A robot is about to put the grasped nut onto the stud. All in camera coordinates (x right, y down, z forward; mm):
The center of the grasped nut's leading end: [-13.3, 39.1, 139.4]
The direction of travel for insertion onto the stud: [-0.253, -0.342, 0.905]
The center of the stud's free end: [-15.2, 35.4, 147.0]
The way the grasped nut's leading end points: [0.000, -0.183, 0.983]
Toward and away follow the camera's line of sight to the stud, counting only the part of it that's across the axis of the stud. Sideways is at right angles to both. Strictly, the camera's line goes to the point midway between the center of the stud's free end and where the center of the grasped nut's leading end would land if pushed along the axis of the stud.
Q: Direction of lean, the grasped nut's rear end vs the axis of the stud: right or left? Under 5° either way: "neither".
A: left
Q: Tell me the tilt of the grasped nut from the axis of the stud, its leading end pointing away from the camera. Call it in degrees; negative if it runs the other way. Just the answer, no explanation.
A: +13
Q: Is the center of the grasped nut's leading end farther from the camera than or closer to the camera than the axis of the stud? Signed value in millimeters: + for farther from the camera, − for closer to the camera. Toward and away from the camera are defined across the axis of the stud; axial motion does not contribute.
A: +1
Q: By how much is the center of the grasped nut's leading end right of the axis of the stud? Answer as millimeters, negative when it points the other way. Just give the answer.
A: 0
